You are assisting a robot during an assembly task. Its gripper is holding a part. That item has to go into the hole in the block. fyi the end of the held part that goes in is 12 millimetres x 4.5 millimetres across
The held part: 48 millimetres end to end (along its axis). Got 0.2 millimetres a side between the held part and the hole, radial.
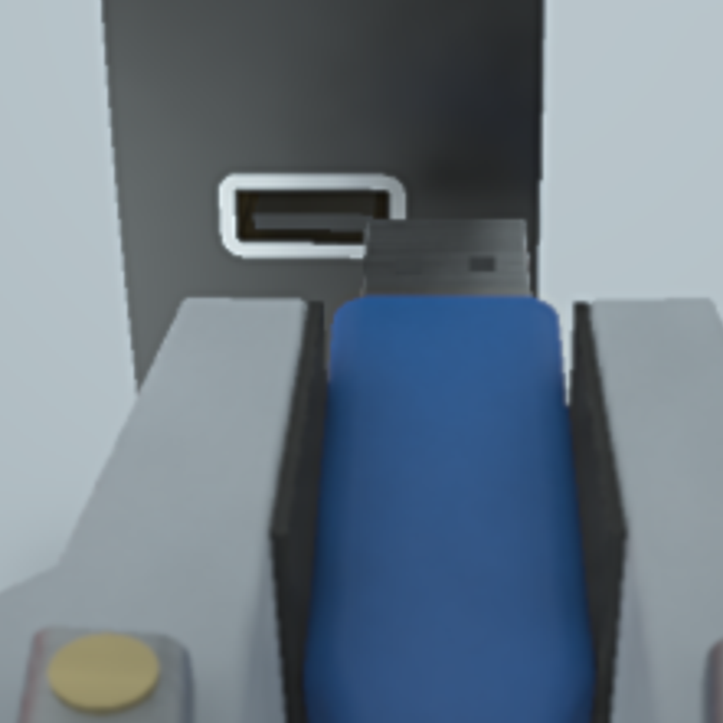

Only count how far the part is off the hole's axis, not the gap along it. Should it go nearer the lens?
No

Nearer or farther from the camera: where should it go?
farther

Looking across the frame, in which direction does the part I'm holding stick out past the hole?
To the right.

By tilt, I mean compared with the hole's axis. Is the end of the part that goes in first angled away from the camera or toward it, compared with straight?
toward

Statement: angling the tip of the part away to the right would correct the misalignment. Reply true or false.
true
